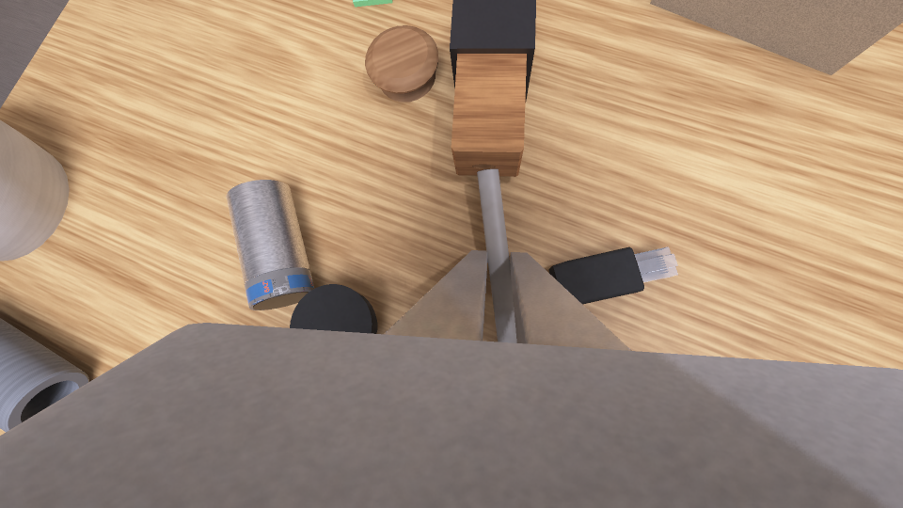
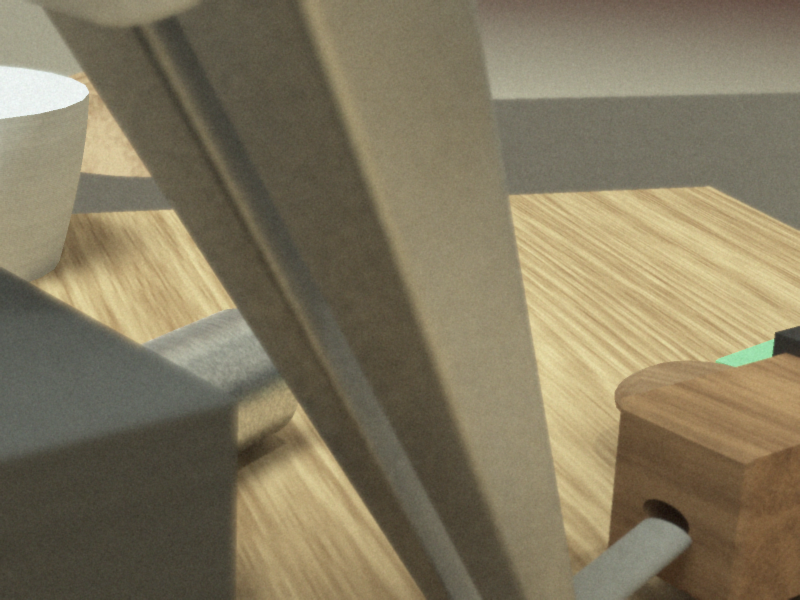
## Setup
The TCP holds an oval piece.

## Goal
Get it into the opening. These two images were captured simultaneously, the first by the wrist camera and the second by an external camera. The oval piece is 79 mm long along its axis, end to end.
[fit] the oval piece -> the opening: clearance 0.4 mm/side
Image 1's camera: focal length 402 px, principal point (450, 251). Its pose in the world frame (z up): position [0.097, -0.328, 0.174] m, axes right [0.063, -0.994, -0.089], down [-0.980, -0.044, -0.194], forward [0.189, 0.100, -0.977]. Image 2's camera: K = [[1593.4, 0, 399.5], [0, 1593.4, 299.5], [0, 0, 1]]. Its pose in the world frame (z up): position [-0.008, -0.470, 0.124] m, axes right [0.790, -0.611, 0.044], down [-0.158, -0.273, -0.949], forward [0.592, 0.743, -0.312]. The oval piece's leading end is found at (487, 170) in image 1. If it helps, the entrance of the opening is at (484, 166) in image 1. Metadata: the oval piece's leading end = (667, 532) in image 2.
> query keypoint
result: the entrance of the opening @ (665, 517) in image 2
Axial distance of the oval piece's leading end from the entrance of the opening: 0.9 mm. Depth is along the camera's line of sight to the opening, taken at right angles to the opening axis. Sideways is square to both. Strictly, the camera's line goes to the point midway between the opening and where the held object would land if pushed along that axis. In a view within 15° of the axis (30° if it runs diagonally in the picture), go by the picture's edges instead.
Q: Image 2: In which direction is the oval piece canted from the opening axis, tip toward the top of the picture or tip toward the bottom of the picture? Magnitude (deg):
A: 14 degrees up
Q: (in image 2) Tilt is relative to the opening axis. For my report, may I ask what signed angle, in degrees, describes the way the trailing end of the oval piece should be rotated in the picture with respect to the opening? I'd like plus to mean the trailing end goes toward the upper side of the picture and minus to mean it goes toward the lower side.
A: +14°
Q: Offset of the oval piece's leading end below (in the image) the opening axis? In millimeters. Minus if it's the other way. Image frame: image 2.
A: 2
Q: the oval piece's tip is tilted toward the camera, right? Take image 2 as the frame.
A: no
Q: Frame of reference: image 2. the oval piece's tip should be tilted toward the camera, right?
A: yes
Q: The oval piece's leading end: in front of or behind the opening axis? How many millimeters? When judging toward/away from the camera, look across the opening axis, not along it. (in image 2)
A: 0 mm
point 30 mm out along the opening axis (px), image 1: (480, 238)
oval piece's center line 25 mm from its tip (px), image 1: (495, 230)
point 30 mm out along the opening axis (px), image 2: (518, 568)
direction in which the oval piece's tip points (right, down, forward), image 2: [0.67, -0.37, 0.64]
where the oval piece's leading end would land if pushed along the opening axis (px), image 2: (671, 530)
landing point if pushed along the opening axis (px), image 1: (487, 168)
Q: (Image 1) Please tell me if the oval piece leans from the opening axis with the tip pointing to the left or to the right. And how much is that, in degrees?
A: 10 degrees left
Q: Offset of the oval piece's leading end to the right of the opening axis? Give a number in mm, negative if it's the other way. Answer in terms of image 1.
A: 2
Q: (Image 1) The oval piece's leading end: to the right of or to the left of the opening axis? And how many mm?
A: 2 mm right
